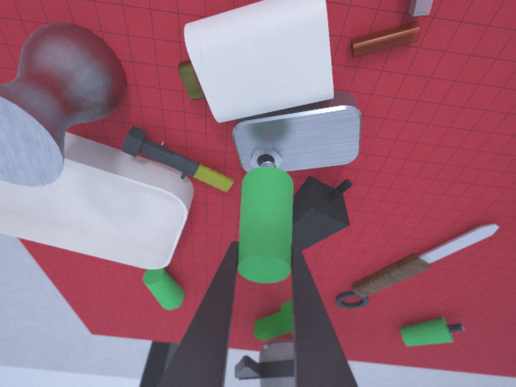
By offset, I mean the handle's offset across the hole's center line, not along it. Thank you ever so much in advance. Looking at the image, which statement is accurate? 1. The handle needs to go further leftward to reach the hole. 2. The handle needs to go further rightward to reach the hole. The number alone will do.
1
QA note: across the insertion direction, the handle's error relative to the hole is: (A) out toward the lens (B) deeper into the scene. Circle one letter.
A
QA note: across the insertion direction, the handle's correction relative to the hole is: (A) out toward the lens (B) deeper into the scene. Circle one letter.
B
